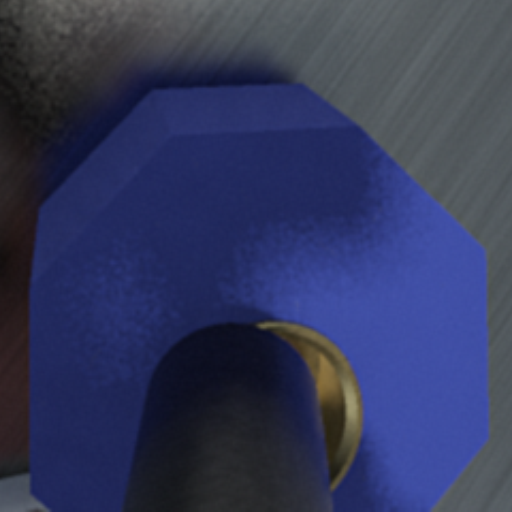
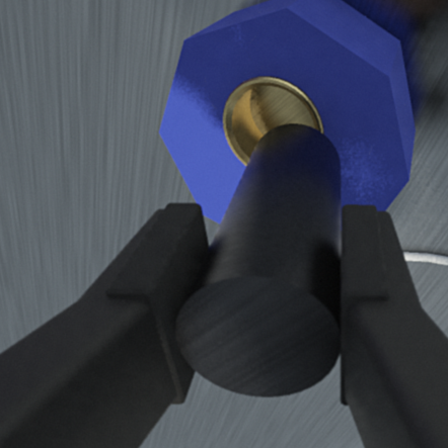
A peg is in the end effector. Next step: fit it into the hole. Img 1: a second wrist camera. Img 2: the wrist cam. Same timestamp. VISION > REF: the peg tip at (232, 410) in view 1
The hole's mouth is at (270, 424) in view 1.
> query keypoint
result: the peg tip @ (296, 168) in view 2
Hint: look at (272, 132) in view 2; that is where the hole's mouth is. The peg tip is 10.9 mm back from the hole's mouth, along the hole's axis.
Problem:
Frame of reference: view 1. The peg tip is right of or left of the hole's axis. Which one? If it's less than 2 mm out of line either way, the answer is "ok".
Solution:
left
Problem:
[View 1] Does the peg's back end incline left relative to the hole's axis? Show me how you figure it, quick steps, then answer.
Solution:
Tip at (232, 410)
20 mm back along its center line: (228, 496)
If it were straight, that would be at (256, 488)
The difference has a component of 29.7 px left
At about 7.72 px/mm, that's 29.7 / 7.72 = 3.8 mm
Its back end leans asin(3.8 / 20) = 11° that way, so its tip points right
Answer: yes
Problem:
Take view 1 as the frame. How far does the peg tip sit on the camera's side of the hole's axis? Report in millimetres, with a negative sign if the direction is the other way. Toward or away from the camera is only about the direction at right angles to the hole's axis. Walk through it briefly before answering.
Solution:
View 1: tip at (232, 410), hole at (270, 424)
View 2: tip at (296, 168), hole at (272, 132)
Let g be the gap along the axis, d the offset away from view 1's camera, and s the offset to the right in view 1
s ≈ -4.9 mm
In view 1 it looks -4.1 mm out along the axis: 0.5 g + 0.86 d + 0.02 s = -4.1
In view 2 it looks 3.9 mm out along the axis: 0.48 g - 0.25 d + 0.84 s = 3.9
Solving: g = 11.0 mm, d = -11.0 mm
Answer: 11.0
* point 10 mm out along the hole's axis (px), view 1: (283, 458)
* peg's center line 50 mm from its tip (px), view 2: (277, 256)
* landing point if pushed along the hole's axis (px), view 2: (304, 153)
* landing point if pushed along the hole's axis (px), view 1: (221, 376)
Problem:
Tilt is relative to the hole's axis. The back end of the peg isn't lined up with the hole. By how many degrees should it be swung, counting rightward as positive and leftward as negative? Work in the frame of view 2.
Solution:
-10°
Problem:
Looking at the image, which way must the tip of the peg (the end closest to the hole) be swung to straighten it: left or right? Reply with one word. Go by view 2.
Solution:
right
